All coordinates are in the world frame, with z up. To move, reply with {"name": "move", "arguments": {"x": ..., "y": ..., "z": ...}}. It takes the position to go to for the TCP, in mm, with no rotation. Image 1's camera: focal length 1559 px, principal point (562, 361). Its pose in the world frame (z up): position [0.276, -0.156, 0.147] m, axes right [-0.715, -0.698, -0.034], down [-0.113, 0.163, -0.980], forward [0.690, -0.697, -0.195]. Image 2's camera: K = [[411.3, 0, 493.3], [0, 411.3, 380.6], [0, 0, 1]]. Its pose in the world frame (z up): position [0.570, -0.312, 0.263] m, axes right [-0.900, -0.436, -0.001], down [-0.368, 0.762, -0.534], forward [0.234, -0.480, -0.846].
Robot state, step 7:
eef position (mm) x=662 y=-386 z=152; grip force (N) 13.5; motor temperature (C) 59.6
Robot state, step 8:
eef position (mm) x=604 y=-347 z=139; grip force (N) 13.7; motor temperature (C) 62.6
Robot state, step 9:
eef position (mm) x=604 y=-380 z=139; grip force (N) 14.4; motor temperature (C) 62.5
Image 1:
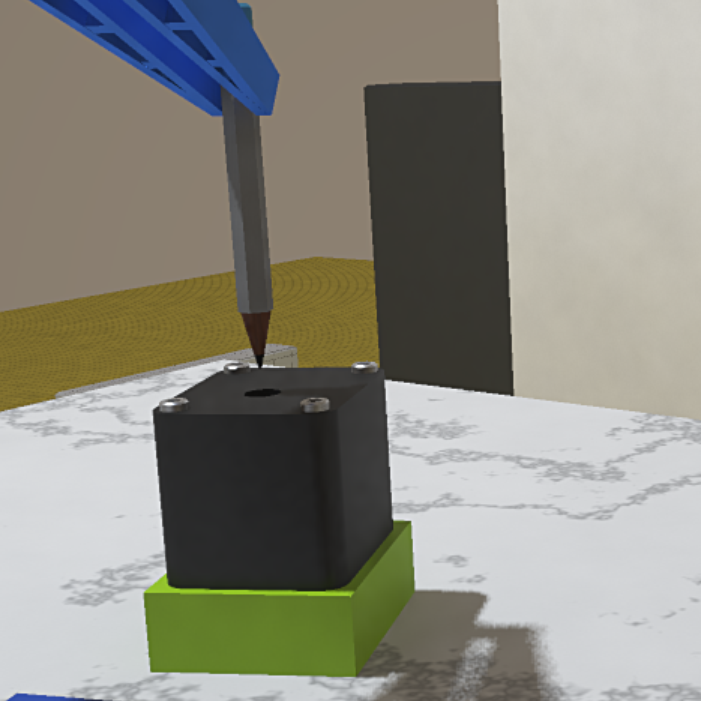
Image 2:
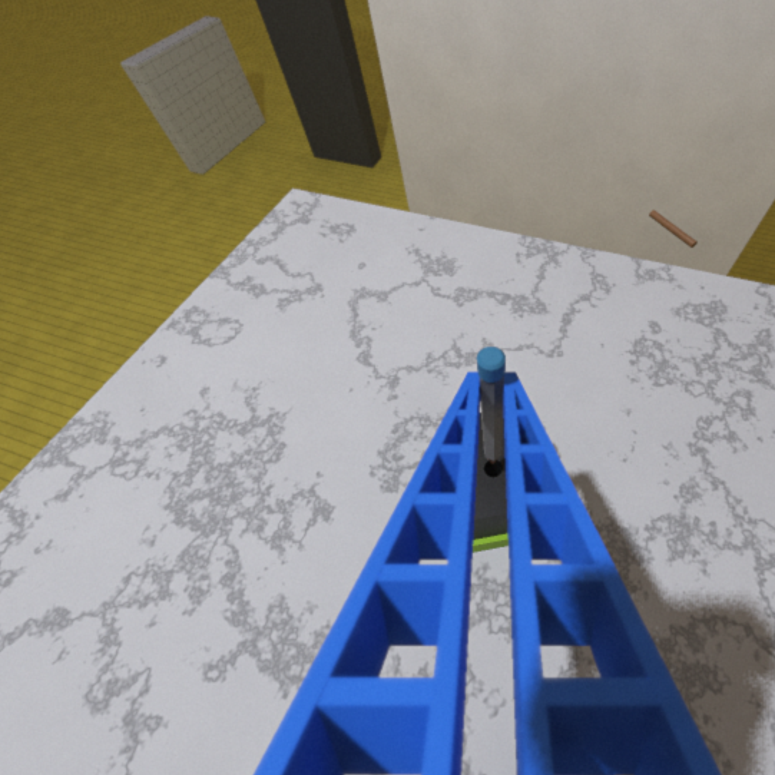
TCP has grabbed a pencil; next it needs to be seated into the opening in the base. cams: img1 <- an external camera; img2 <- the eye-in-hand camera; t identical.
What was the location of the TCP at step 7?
x=662 y=-386 z=152
